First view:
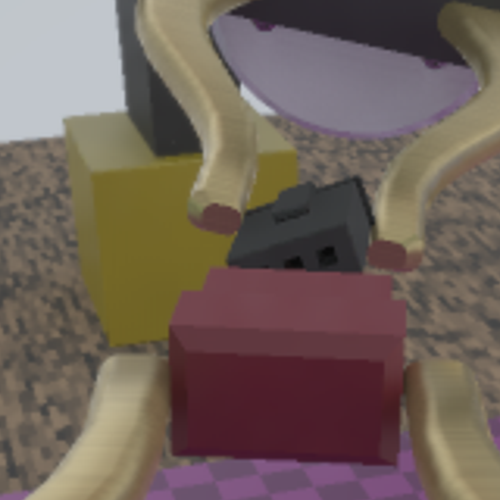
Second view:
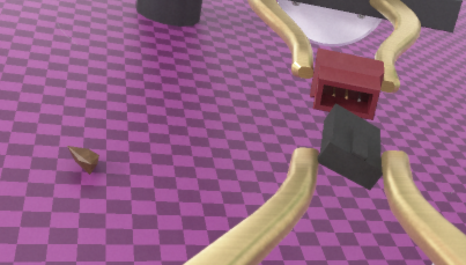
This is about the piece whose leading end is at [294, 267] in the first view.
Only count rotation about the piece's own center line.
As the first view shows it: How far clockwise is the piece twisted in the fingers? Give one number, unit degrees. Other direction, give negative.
-31
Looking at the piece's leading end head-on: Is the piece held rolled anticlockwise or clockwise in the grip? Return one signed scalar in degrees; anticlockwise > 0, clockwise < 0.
31
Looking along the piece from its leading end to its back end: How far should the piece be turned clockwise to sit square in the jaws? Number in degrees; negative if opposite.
31
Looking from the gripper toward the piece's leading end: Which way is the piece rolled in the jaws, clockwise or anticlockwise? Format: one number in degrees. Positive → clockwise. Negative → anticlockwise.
31
